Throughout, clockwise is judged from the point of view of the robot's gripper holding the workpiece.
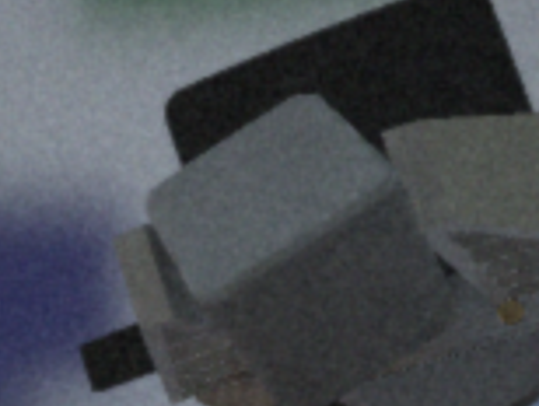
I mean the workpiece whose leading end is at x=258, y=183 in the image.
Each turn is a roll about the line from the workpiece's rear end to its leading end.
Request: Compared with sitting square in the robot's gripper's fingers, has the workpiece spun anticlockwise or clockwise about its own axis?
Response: Clockwise

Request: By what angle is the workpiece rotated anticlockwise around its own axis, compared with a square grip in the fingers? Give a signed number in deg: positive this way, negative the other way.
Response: -22.1
